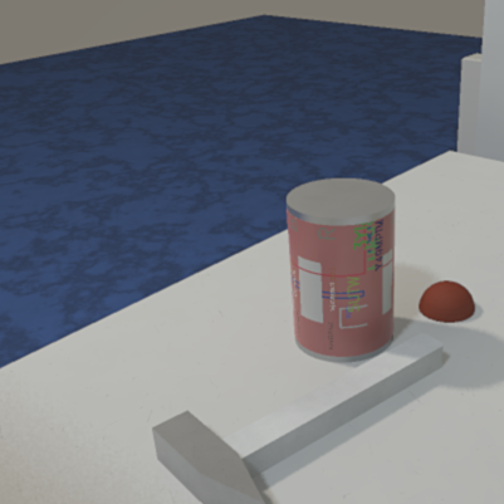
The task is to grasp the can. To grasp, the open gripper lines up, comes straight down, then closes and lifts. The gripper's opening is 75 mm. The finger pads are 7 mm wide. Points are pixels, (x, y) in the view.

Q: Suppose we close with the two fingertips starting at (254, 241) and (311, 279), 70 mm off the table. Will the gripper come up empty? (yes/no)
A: yes
